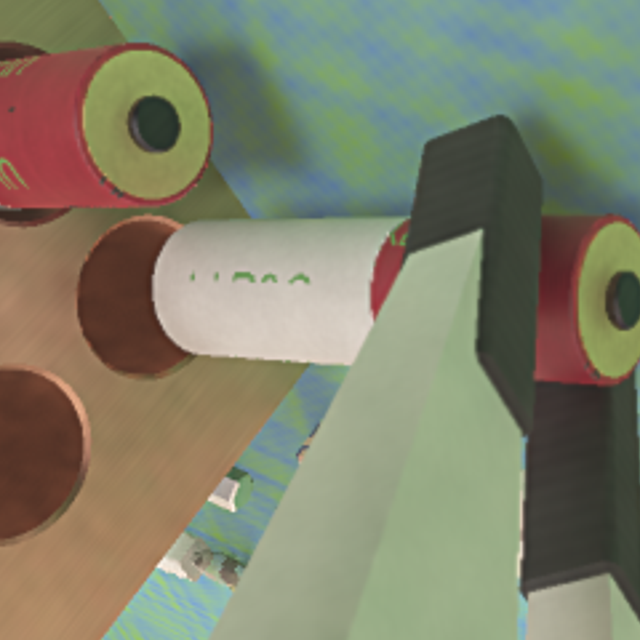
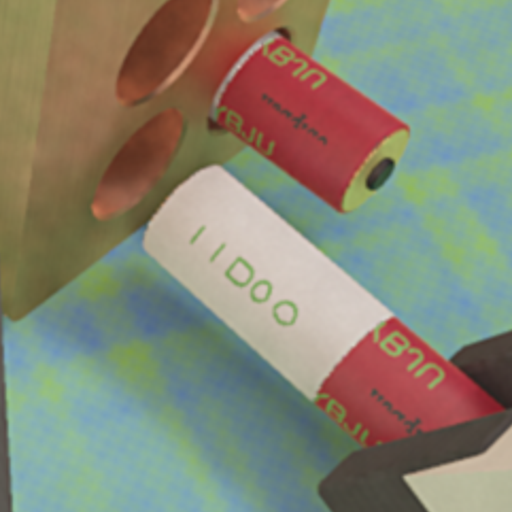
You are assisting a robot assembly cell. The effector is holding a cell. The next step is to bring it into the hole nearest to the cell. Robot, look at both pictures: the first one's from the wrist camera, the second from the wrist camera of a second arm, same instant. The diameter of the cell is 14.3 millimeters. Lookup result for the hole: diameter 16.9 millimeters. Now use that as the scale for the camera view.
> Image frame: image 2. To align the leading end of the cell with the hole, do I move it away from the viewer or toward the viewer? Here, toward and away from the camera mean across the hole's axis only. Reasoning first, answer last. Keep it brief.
Image 2: leading end at (181, 207), hole at (141, 164)
Image 1: leading end at (205, 287), hole at (151, 297)
Let g be the gap along the axis, d the offset away from image 2's camera, and s the offset downward in image 2
s ≈ 1.2 mm
In image 2 it looks 7.4 mm out along the axis: 0.93 g + 0.36 d = 7.4
In image 1 it looks -1.5 mm across the axis (down is positive): -0.99 d + 0.12 s = -1.5
Solving: g = 7.3 mm, d = 1.7 mm
So: Toward
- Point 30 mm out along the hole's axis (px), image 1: (347, 309)
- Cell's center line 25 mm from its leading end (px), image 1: (386, 292)
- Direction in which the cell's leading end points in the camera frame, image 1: [-0.84, -0.03, 0.54]
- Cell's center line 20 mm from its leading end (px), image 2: (298, 310)
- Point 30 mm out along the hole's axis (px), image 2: (324, 307)
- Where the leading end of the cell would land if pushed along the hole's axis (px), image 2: (138, 174)
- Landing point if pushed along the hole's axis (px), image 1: (162, 285)
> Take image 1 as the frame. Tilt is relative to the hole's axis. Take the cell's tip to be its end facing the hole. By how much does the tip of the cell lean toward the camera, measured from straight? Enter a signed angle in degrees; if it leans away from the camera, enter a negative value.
3°
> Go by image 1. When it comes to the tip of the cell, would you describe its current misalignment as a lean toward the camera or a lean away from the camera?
Toward
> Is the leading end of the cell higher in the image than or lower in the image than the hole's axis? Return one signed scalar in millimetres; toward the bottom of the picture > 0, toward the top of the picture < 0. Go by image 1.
-1.5
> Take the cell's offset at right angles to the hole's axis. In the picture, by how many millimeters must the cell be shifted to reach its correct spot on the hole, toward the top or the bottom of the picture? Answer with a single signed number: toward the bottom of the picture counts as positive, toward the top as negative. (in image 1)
+1.5 mm
